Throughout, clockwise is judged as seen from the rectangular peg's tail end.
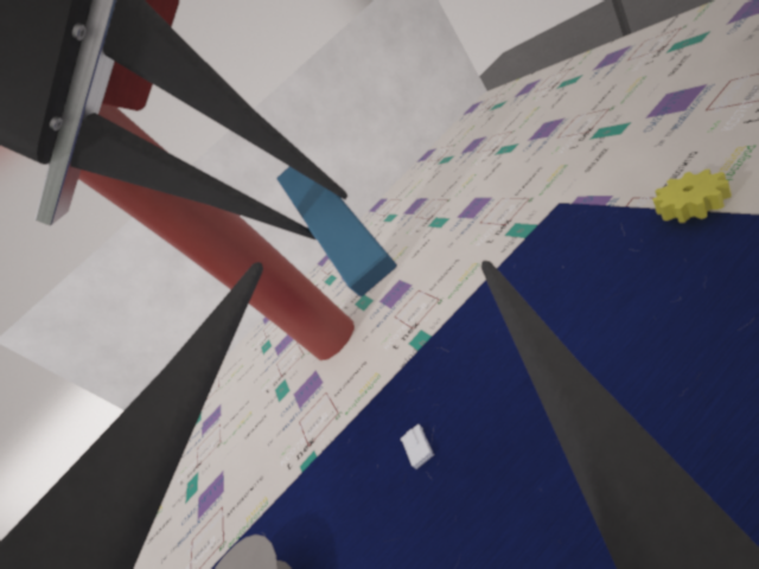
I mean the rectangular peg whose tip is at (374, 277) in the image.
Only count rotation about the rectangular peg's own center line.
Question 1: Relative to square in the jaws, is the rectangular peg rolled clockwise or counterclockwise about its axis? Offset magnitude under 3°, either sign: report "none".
counterclockwise
